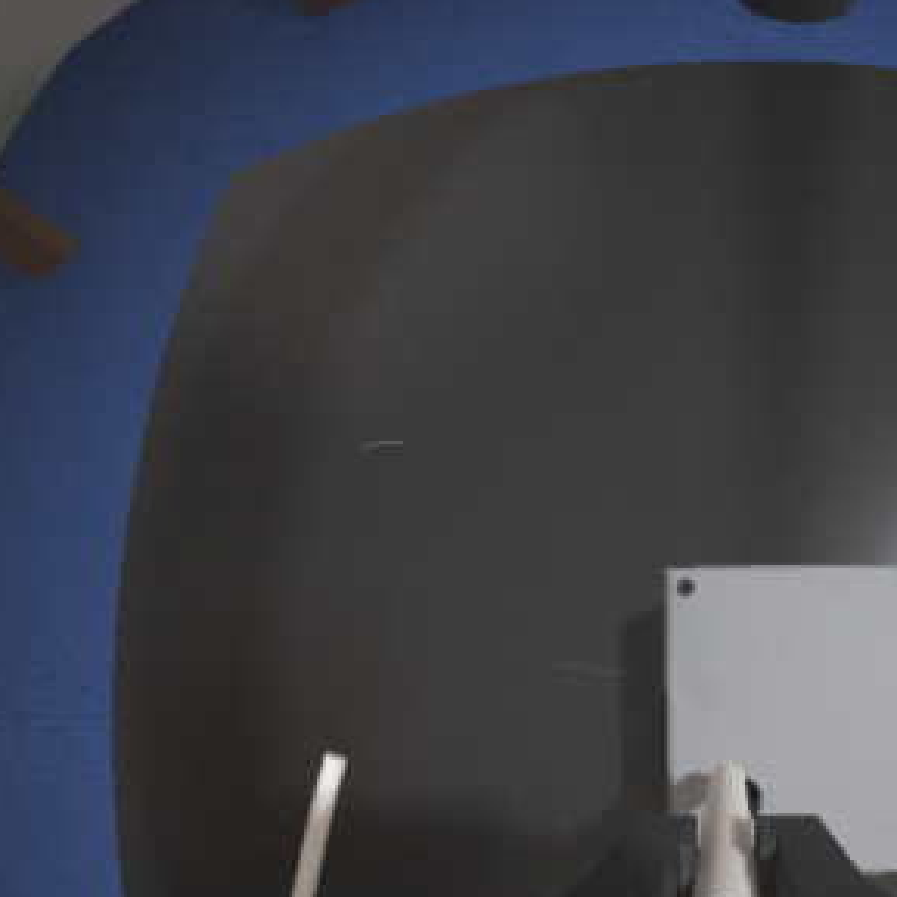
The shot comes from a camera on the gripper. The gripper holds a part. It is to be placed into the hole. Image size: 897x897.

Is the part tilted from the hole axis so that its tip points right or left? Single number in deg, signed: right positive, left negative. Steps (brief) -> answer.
Tip at (726, 780)
50 mm back along its center line: (726, 848)
If it were straight, that would be at (711, 809)
The difference has a component of 14.1 px right
At about 6.52 px/mm, that's 14.1 / 6.52 = 2.2 mm
Its rear end leans asin(2.2 / 50) = 3° that way, so its tip points left
Answer: -3

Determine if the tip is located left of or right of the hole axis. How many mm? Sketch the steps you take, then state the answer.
Tip at (726, 780), hole at (738, 800)
Gap along the axis ≈ 16.3 mm
Pushed straight in, it lands at (729, 775)
Its miss has a component of 9.7 px left
Scale that way ≈ 4.02 px/mm
Offset = 9.7 / 4.02 = 2.4 mm
Answer: 2.4 mm left

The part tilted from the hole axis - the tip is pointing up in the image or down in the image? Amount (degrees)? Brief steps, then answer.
Tip at (726, 780)
50 mm back along its center line: (726, 848)
If it were straight, that would be at (711, 809)
The difference has a component of 39.3 px down in the image
At about 6.43 px/mm, that's 39.3 / 6.43 = 6.1 mm
Its rear end leans asin(6.1 / 50) = 7° that way, so its tip points up in the image
Answer: 7 deg up

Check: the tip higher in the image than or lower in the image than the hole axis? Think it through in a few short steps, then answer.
Tip at (726, 780), hole at (738, 800)
Gap along the axis ≈ 16.3 mm
Pushed straight in, it lands at (729, 775)
Its miss has a component of 25.2 px up in the image
Scale that way ≈ 4.0 px/mm
Offset = 25.2 / 4.0 = 6.3 mm
Answer: Higher

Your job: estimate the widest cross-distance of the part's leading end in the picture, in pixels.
33

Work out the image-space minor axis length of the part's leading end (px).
32

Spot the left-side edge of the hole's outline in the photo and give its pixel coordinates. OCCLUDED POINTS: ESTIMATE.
(714, 800)

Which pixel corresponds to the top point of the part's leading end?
(726, 764)

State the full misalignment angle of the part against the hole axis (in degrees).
7

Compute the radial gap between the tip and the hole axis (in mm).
6.7
